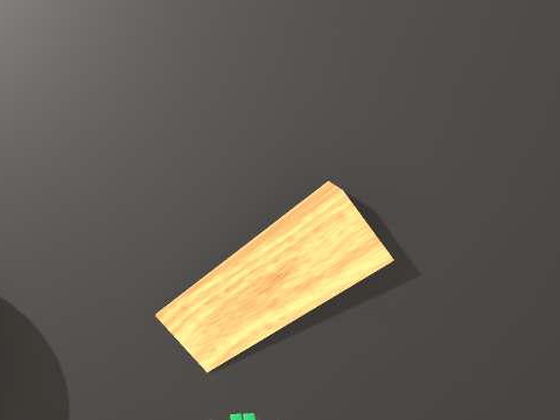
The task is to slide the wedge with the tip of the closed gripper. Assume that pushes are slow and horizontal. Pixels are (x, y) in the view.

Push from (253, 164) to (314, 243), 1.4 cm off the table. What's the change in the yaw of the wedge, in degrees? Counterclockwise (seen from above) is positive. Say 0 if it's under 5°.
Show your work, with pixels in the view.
In the view, it goes mostly down.
The center of mass is at (290, 268). Projected to the push's height, it's at (292, 272).
The push's line passes right of the center of mass.
Pushing down, right of the center of mass, turns it clockwise.
Answer: -18
